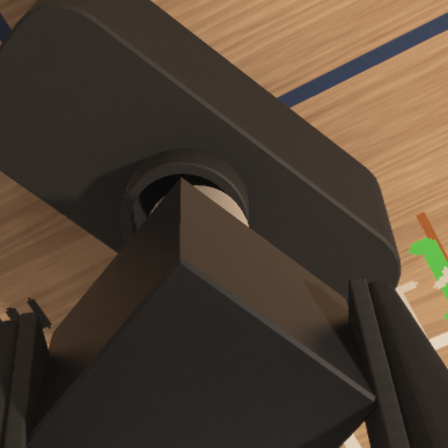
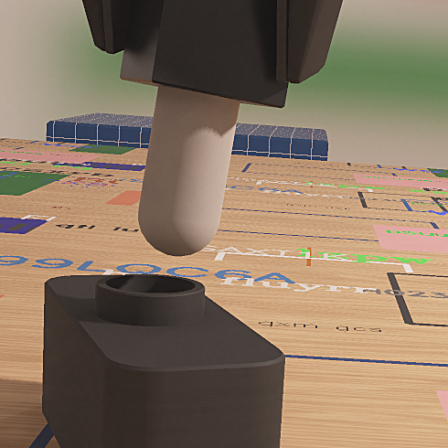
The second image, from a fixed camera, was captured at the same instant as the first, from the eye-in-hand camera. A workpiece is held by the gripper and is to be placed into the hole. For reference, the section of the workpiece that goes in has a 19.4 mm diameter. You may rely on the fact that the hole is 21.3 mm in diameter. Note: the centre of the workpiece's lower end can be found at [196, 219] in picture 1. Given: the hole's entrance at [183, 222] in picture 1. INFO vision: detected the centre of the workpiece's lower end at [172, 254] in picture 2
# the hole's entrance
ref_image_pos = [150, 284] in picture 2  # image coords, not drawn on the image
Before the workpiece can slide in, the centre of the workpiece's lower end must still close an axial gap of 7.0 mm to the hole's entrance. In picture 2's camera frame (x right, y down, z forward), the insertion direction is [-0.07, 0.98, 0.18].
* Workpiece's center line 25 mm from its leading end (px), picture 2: [189, 152]
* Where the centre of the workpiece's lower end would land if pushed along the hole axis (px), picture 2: [171, 283]
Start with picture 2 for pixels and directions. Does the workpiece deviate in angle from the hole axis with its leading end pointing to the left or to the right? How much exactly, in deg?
7° left
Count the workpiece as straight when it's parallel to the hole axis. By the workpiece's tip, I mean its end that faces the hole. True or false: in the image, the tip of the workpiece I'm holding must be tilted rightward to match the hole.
True
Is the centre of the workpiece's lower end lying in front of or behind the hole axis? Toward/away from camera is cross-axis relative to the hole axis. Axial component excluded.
Behind
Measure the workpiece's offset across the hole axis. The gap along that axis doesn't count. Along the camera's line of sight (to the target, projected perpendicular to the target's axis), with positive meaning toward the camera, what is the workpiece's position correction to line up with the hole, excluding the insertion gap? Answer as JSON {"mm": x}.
{"mm": 2}
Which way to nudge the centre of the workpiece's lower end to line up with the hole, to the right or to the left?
Left
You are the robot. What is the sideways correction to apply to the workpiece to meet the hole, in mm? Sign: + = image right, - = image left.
-5 mm
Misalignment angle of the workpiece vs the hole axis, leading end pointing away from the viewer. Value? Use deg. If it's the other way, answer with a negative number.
-3
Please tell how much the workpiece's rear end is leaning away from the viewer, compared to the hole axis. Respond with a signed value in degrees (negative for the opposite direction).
3
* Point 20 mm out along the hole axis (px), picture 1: [176, 273]
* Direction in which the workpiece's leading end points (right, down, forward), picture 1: [-0.03, -0.28, 0.96]
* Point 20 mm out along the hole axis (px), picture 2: [154, 201]
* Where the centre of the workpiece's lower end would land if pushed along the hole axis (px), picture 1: [198, 203]
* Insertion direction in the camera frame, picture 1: [0.04, -0.38, 0.93]
